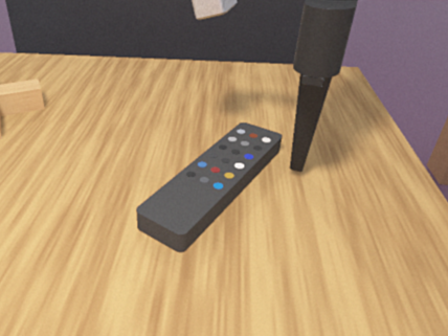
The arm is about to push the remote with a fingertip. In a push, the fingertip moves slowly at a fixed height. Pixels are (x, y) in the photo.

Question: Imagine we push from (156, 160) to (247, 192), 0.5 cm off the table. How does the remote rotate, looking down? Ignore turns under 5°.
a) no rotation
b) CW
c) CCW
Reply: c
